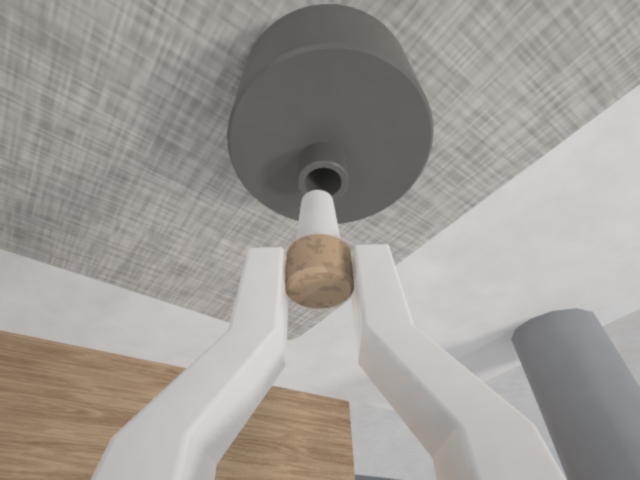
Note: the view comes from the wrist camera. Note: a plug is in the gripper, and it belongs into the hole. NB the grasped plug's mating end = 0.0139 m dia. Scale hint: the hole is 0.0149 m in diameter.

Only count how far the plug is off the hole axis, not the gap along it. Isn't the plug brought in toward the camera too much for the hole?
Yes
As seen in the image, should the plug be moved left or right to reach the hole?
Right
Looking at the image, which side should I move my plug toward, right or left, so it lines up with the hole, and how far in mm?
Right, 2 mm
